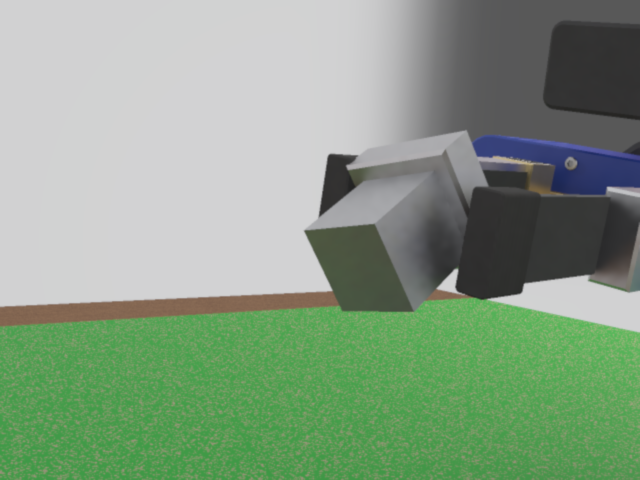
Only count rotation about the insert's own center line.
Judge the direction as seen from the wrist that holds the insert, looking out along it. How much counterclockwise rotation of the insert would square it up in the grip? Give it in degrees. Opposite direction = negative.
16
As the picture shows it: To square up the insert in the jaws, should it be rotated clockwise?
yes
